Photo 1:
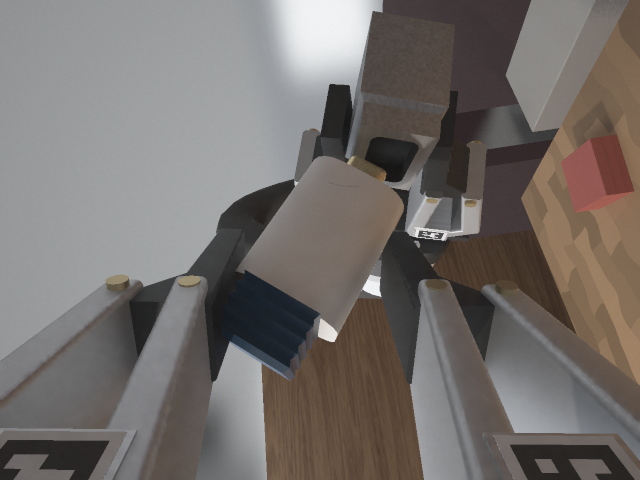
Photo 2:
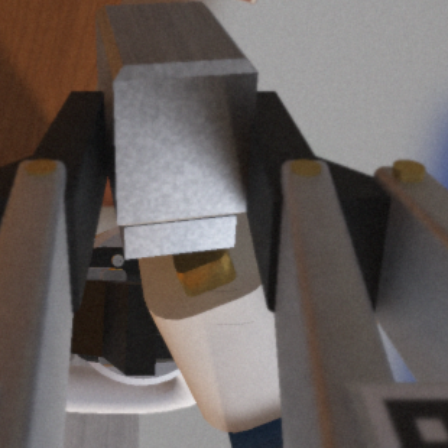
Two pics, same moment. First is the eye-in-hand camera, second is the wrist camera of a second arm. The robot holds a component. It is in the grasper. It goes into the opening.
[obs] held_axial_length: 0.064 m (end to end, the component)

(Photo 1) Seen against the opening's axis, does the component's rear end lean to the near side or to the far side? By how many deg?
3° to the near side
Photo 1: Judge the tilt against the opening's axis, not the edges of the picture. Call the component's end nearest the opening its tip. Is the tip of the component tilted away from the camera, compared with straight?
Yes
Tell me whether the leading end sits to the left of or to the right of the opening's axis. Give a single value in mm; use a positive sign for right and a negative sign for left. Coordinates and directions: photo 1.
-6.1
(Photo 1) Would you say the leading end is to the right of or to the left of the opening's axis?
left
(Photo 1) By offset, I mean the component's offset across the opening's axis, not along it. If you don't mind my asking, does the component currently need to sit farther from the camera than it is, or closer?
closer
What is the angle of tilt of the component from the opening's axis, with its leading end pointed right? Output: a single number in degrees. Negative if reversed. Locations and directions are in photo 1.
21
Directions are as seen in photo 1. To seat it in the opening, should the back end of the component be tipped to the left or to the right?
right
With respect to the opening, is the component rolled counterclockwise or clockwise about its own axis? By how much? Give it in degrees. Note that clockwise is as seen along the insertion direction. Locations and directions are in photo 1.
2° counterclockwise
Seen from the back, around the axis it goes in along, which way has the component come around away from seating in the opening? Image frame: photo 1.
Counterclockwise
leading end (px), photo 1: (365, 180)
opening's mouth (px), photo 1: (387, 161)
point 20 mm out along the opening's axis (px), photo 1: (380, 219)
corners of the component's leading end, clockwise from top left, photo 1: (353, 153), (387, 171), (376, 203), (346, 188)
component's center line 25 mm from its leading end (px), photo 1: (326, 244)
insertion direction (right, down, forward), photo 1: [0.16, -0.93, 0.32]
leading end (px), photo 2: (192, 231)
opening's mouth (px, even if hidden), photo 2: (165, 203)
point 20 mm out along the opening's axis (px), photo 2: (164, 272)
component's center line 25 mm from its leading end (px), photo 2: (225, 303)
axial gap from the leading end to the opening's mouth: 6.2 mm
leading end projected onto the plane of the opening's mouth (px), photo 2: (193, 209)
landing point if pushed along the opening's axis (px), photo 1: (367, 163)
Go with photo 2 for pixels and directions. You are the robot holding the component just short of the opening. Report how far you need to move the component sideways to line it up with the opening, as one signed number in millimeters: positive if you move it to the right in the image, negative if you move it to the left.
-6.3 mm
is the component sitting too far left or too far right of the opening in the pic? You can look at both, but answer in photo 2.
too far right
